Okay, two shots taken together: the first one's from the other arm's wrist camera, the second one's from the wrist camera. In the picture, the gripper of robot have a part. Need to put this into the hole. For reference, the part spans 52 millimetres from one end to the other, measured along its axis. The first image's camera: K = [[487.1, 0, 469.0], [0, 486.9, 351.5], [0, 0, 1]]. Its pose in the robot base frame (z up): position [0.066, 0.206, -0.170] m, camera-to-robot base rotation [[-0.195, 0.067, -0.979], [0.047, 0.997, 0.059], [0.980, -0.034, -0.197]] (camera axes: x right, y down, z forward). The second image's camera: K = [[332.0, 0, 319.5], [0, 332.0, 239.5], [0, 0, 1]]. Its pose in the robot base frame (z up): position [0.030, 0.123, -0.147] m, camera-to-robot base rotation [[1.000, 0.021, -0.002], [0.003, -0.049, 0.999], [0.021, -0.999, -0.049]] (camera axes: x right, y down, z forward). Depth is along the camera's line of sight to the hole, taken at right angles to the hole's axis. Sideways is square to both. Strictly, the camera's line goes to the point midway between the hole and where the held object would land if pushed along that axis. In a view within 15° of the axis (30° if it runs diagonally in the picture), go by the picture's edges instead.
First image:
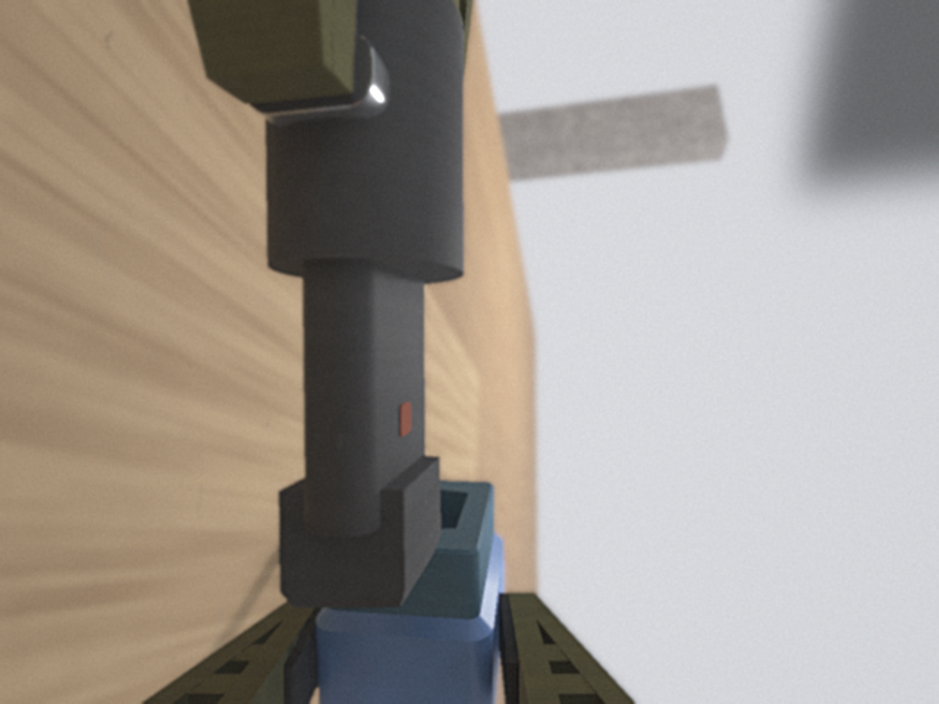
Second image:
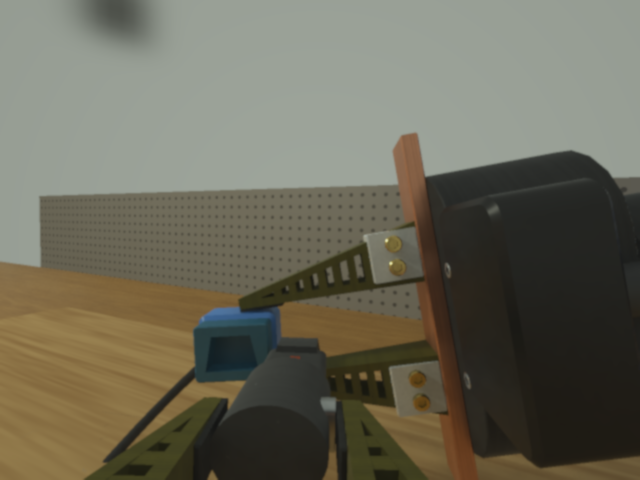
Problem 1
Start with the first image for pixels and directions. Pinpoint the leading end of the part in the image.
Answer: x=374, y=574
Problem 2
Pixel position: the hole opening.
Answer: x=422, y=507
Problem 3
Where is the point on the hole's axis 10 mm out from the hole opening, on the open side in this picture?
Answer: x=421, y=438
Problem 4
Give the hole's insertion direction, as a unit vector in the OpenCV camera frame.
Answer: [0.01, 1.00, 0.07]
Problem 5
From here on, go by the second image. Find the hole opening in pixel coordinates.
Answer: x=231, y=353
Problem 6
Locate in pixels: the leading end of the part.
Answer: x=299, y=351
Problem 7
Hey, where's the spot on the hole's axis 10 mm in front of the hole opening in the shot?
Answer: x=222, y=365
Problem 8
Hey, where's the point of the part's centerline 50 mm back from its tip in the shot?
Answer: x=270, y=449
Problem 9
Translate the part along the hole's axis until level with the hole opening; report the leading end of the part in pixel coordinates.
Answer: x=300, y=348
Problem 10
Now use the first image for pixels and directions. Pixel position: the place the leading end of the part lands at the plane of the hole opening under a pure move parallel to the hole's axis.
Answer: x=375, y=599
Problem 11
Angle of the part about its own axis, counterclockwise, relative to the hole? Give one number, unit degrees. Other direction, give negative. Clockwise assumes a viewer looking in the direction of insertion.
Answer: -4
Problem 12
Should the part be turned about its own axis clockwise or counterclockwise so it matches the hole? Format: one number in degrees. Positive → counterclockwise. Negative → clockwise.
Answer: 4
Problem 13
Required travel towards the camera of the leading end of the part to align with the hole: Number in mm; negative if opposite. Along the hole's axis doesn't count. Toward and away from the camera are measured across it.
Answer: -23
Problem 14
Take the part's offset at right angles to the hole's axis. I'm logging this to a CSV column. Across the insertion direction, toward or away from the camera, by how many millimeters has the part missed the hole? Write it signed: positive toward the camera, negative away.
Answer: 23
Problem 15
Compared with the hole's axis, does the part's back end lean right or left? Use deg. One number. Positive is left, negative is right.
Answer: -1
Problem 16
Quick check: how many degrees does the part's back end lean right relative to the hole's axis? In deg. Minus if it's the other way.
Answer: 1
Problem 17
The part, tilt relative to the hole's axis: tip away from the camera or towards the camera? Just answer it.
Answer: Towards
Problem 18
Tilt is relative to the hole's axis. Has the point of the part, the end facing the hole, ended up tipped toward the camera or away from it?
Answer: Toward the camera
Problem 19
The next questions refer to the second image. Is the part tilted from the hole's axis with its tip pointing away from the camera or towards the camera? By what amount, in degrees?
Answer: Towards, 1°
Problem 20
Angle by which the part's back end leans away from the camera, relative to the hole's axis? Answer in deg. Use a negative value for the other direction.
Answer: 1
